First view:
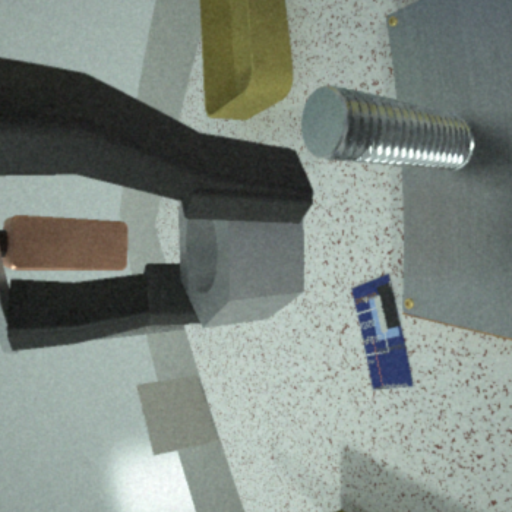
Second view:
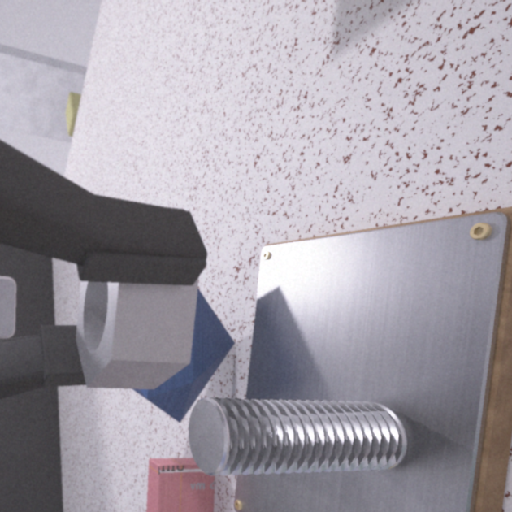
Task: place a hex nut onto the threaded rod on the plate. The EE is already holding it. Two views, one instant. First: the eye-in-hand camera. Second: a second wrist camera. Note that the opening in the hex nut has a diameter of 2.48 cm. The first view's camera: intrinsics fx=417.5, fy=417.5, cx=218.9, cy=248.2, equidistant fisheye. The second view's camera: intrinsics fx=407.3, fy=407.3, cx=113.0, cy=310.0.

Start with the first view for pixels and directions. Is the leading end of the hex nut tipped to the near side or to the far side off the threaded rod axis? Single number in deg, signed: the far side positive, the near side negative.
-1
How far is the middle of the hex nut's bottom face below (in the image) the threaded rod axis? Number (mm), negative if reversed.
37
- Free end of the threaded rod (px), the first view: x=321, y=121
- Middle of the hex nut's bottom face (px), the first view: x=267, y=243
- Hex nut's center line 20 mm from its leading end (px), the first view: x=201, y=247
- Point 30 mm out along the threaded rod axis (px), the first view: x=232, y=112
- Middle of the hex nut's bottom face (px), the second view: x=162, y=313
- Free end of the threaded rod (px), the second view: x=204, y=435
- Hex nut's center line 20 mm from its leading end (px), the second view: x=95, y=307
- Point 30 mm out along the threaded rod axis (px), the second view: x=112, y=435
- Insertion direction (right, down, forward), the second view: [0.95, 0.09, 0.29]
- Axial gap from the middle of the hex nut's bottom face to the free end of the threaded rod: 19 mm
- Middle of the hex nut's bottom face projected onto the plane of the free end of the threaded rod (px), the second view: x=221, y=318
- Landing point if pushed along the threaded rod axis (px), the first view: x=321, y=240
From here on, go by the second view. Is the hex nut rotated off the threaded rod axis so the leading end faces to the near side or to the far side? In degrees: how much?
Far side, 1°
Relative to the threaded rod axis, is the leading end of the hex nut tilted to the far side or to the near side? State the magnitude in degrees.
Far side, 1°
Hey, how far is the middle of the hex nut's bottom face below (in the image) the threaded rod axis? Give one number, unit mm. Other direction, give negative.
-35
